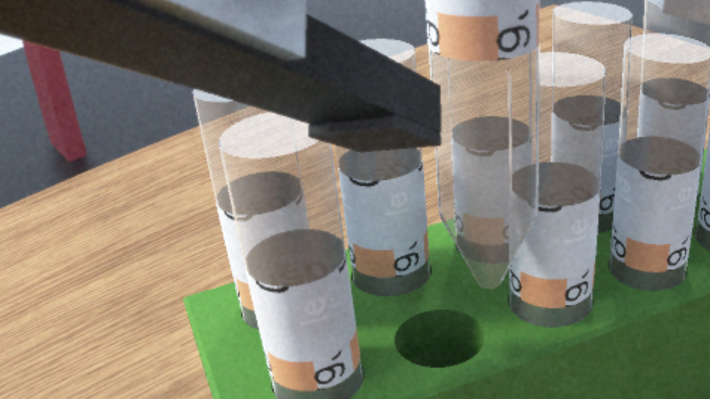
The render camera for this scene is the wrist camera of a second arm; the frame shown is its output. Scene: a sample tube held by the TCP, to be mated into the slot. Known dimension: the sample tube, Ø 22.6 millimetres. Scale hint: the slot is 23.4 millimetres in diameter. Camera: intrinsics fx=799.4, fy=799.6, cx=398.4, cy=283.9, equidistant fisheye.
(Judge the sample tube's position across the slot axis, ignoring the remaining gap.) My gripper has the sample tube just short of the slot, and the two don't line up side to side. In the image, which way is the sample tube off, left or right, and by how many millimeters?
Right, 12.9 mm

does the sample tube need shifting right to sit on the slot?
no

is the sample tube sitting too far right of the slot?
yes

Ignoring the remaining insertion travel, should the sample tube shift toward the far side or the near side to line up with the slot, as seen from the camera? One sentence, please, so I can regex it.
It should shift toward the far side.

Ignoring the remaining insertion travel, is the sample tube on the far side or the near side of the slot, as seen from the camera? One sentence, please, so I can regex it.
It is on the near side.
